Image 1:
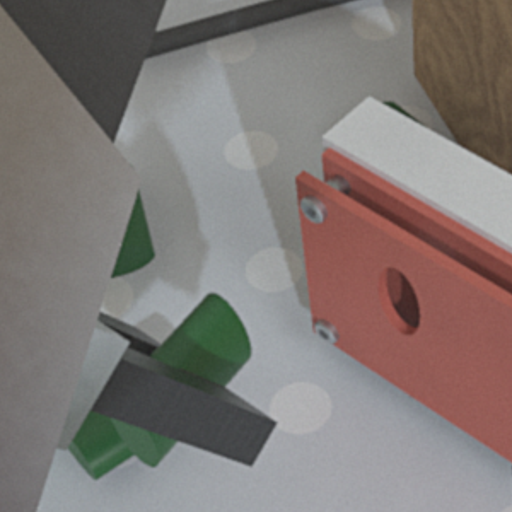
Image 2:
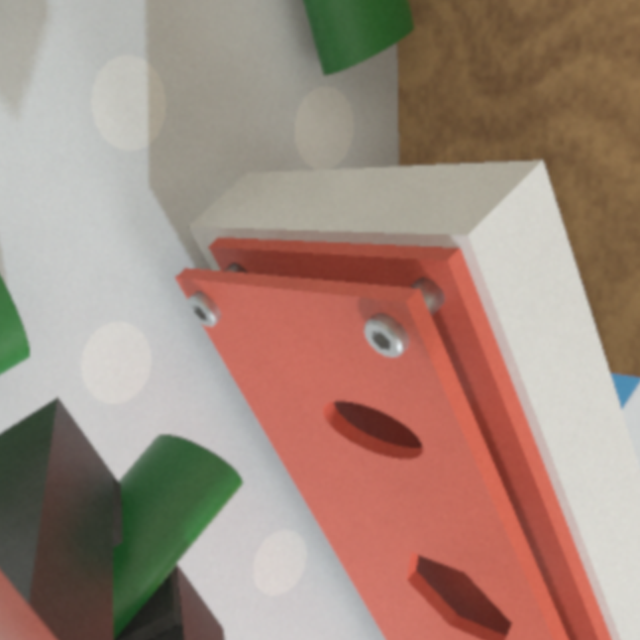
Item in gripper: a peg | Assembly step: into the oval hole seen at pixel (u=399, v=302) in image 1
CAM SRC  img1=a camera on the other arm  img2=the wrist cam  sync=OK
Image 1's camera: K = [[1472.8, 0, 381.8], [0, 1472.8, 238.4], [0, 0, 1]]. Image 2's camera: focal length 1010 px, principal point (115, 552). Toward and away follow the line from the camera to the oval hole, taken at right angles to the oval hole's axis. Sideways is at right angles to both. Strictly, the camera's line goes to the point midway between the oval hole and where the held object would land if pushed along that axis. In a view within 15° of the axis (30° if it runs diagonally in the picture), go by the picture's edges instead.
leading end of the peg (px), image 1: (228, 327)
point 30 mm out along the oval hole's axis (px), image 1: (305, 393)
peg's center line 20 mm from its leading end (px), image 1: (167, 395)
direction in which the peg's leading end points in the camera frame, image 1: [0.55, -0.65, 0.53]
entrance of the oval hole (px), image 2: (370, 430)
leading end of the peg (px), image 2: (197, 461)
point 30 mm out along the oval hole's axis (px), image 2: (244, 559)
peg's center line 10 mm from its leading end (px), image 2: (151, 515)
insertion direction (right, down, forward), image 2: [0.70, -0.69, 0.20]
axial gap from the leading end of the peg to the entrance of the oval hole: 29 mm
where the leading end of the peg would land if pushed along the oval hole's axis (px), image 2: (334, 325)
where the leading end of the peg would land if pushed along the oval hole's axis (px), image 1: (321, 242)

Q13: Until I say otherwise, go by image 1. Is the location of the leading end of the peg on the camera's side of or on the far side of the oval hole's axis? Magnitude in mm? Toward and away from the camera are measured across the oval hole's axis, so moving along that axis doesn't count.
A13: 7 mm to the far side

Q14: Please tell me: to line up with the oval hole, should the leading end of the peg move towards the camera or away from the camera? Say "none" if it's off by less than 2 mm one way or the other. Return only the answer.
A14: towards

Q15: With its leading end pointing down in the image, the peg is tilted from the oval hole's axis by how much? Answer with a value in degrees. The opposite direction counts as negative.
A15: -5

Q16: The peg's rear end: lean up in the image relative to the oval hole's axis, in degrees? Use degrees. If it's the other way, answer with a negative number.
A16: -5

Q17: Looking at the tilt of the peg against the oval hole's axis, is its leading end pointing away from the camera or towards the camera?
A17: away

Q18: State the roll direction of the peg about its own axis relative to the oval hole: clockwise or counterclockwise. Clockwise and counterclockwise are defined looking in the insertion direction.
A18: counterclockwise
